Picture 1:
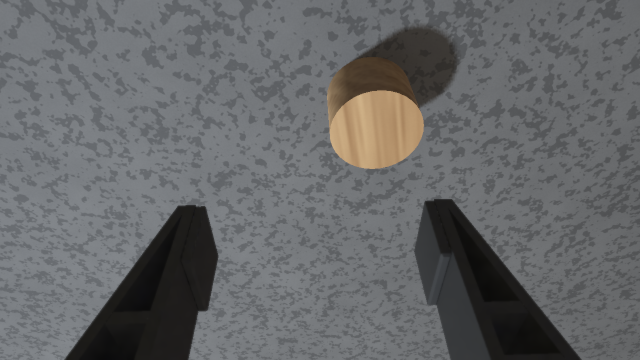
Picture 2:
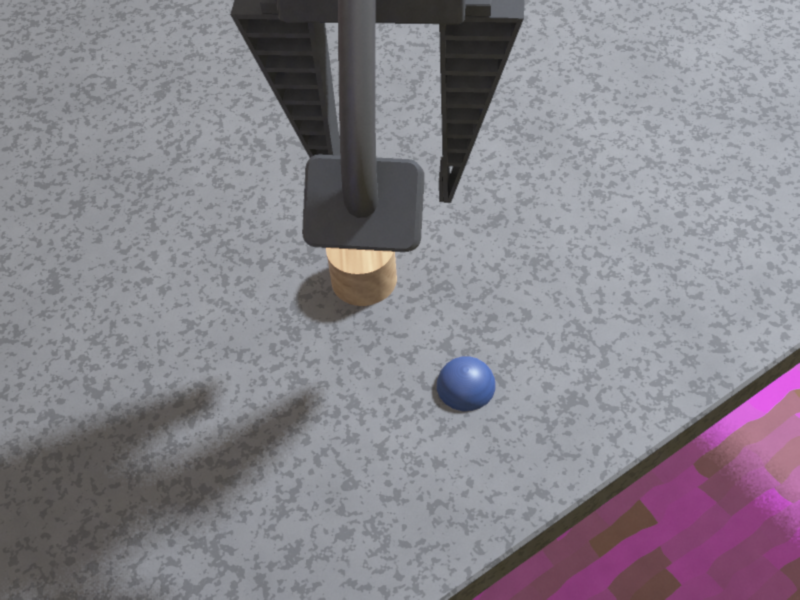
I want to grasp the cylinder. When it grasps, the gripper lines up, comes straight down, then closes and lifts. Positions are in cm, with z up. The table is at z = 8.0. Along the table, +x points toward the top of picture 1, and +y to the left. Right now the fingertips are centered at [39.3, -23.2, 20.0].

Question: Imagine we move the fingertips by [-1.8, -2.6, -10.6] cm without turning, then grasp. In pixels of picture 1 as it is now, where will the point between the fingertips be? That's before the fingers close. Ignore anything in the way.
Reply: [369, 84]

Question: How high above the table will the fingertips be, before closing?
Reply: 1.5 cm

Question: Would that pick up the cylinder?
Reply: Yes

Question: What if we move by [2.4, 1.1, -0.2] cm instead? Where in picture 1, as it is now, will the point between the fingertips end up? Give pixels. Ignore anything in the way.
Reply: [260, 141]

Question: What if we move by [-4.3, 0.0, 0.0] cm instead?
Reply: [316, 326]

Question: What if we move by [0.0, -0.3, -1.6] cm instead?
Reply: [326, 183]

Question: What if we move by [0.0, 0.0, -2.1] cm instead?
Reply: [314, 171]
